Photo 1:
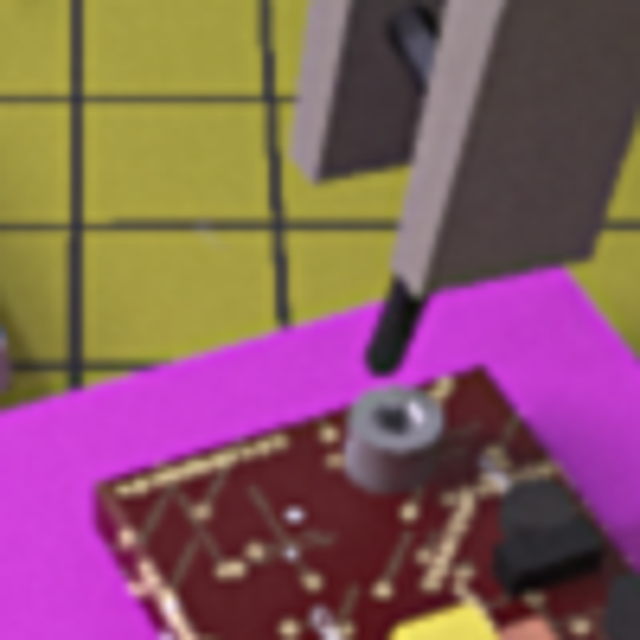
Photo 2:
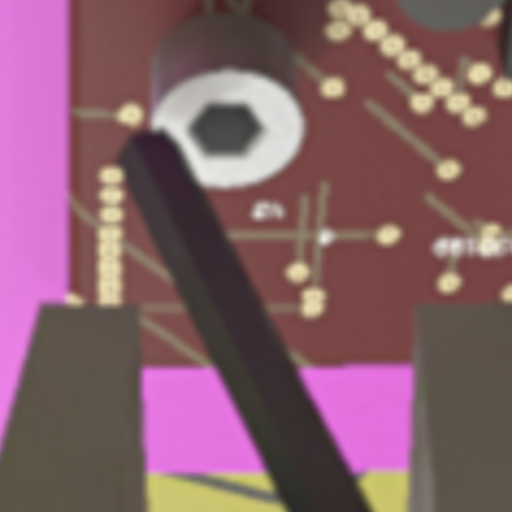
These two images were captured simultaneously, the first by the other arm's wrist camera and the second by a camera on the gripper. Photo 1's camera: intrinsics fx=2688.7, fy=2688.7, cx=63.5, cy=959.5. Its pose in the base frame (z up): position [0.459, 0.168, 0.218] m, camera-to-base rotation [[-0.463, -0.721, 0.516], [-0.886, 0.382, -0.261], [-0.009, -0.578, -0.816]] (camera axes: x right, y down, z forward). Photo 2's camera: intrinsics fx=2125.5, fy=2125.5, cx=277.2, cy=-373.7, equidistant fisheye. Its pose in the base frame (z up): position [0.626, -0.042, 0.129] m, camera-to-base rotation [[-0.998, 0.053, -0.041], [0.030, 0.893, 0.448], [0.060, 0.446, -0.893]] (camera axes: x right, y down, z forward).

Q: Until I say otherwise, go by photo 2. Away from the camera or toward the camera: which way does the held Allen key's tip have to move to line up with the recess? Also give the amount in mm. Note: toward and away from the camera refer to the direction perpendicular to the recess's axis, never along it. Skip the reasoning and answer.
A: Away, 1.0 mm
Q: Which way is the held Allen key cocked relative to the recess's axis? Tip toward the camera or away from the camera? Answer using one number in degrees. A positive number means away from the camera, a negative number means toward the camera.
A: -1
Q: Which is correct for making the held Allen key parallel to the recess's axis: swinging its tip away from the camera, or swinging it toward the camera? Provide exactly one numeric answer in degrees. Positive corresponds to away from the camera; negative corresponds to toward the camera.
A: 1
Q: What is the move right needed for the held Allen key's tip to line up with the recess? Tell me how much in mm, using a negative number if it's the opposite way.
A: 5.1
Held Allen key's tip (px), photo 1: (382, 363)
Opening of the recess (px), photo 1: (396, 417)
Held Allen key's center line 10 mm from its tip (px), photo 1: (403, 308)
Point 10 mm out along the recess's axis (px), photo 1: (405, 342)
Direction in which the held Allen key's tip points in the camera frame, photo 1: [-0.10, 0.33, 0.94]
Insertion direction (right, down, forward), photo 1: [0.01, 0.58, 0.82]
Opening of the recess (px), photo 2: (227, 130)
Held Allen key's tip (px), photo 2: (146, 150)
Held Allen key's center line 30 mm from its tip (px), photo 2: (326, 504)
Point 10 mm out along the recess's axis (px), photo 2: (234, 237)
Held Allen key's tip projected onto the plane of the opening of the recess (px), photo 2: (146, 121)
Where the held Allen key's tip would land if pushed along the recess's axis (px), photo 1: (379, 383)
